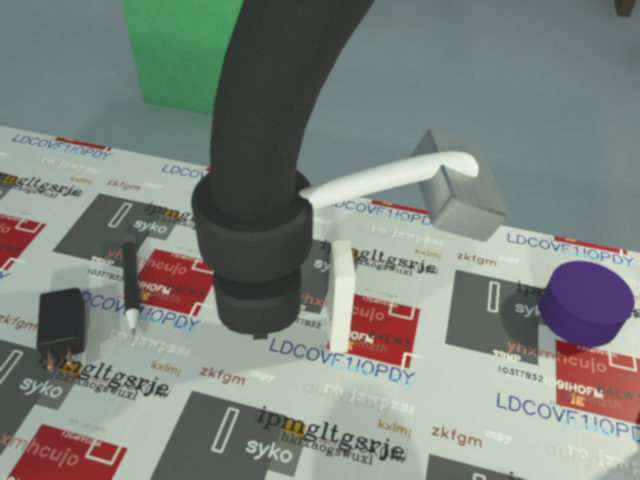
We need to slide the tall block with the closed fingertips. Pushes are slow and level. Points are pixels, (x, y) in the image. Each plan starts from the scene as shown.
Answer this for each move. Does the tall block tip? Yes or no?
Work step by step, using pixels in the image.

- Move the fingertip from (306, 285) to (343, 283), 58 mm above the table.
Center of mass: (339, 299)
The push is 58 mm up, and the edge of the base is 6 mm past the center of mass.
Tipping takes table friction over about 0.1, and most tables have more.
Answer: Yes

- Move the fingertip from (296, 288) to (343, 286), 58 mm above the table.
Center of mass: (339, 299)
The push is 58 mm up, and the edge of the base is 6 mm past the center of mass.
Tipping takes table friction over about 0.1, and most tables have more.
Answer: Yes
